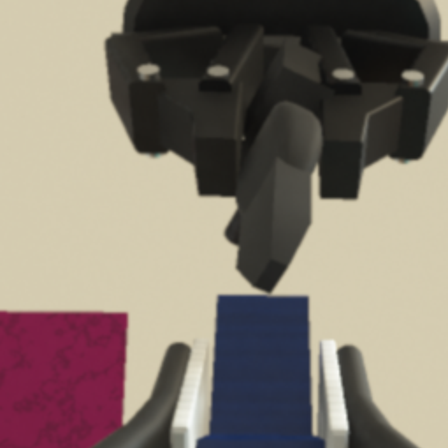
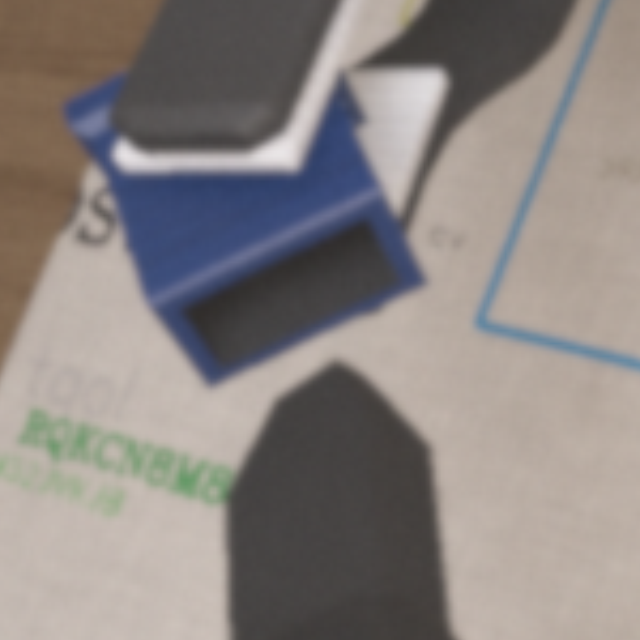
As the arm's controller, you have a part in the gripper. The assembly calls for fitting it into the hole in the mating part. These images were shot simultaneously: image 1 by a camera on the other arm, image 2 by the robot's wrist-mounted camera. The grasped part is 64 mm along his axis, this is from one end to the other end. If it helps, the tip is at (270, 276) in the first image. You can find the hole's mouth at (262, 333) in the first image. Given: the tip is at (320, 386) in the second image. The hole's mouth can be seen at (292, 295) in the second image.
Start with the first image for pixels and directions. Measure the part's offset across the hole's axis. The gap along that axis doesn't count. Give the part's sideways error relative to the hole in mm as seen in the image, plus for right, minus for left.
+1 mm
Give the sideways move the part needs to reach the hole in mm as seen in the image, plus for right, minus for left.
-1 mm
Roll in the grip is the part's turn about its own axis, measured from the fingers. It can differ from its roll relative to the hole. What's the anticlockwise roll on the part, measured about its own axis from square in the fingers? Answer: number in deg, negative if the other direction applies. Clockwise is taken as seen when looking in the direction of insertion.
26
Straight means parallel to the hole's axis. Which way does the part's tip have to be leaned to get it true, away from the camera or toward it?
Away
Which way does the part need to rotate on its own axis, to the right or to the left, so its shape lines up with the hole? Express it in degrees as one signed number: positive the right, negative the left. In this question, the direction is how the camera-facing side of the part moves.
-25
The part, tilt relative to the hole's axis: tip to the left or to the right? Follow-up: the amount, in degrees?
left, 2°
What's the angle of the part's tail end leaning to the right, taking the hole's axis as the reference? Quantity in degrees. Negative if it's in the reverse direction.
2
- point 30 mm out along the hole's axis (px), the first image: (264, 193)
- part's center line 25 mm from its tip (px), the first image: (276, 193)
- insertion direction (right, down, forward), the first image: [0.01, 0.74, -0.68]
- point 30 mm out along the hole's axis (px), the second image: (403, 574)
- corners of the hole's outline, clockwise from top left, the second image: (177, 308), (367, 215), (402, 283), (221, 370)
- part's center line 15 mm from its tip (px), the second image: (330, 543)
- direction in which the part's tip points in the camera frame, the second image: [-0.07, -0.89, 0.46]
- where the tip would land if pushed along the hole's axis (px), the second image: (281, 289)
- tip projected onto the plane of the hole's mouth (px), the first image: (270, 335)
